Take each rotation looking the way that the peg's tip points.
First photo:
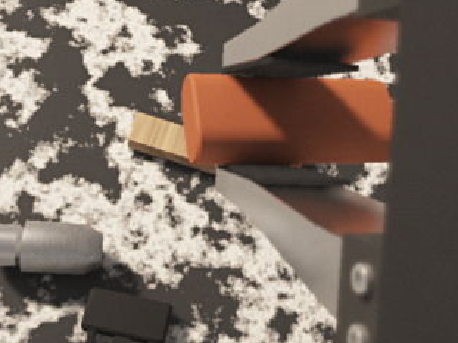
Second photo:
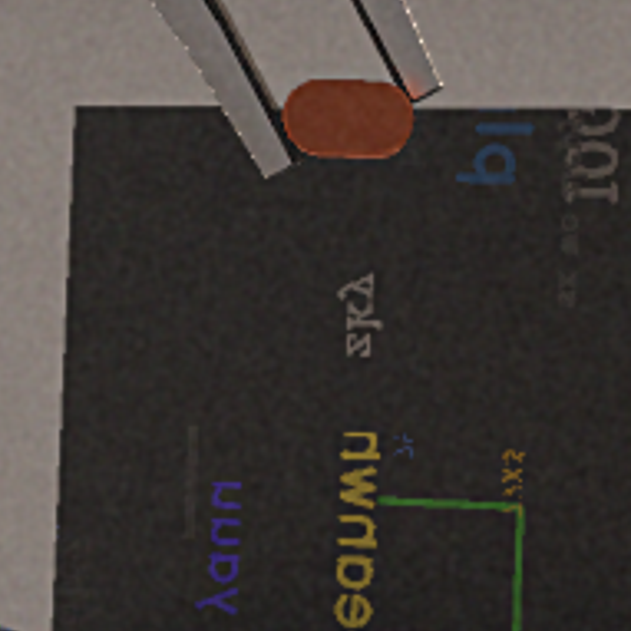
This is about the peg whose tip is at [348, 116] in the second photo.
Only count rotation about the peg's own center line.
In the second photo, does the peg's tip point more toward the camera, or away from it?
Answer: toward

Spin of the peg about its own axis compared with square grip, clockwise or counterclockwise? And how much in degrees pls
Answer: counterclockwise, 30°
